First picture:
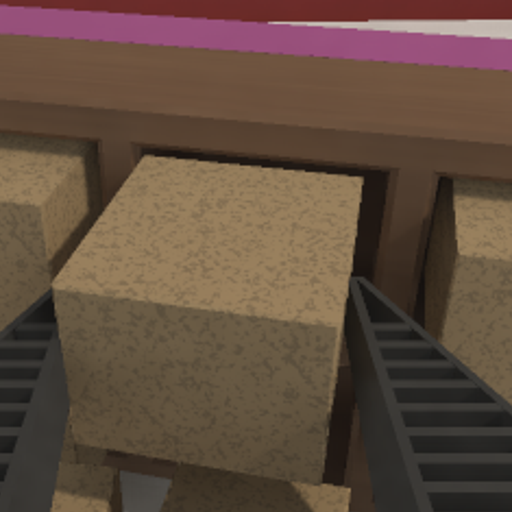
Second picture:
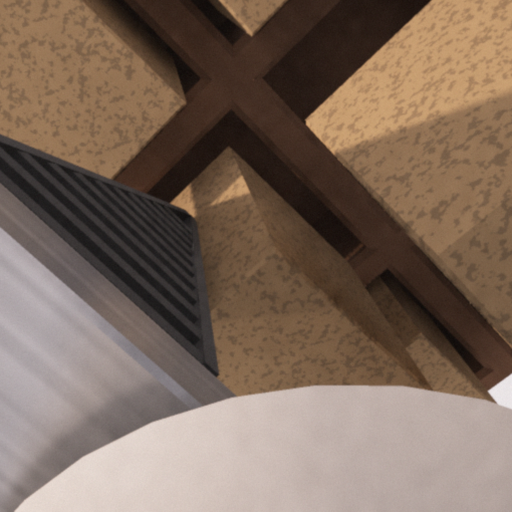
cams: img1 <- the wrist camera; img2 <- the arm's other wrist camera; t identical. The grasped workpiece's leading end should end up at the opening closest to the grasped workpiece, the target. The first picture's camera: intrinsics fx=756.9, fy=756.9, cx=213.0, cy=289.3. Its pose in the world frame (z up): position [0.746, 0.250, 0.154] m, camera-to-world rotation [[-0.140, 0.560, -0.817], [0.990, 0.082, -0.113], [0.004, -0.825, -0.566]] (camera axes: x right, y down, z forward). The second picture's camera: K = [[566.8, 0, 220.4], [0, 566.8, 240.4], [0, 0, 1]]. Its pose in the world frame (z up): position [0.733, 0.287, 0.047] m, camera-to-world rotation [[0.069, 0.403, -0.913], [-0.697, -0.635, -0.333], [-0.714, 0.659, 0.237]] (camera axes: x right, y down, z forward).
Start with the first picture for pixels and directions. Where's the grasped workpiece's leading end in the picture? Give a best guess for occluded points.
(248, 239)

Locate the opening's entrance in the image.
(256, 249)

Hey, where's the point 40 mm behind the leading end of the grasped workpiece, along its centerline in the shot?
(201, 365)

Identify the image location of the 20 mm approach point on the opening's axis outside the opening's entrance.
(236, 306)

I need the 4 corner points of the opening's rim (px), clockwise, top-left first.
(137, 149), (389, 174), (364, 341), (147, 311)

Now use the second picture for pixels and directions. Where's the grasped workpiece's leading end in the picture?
(239, 254)

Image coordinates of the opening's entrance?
(242, 243)

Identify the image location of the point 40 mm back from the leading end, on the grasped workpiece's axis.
(277, 368)

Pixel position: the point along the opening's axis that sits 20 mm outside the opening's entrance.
(259, 290)

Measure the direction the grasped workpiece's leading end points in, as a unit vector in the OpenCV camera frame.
[-0.13, -0.46, 0.88]

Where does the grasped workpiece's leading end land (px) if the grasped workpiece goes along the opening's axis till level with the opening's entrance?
(239, 254)

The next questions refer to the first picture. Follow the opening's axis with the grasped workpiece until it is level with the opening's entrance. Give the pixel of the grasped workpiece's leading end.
(249, 238)

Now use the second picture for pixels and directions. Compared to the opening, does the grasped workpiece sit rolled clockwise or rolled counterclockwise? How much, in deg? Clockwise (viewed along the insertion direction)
0°

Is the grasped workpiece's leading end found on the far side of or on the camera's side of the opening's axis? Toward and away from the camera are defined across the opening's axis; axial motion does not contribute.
Far side

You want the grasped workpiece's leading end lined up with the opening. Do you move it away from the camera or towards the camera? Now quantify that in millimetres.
Towards, 2.5 mm

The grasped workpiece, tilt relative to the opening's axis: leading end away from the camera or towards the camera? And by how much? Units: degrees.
0°
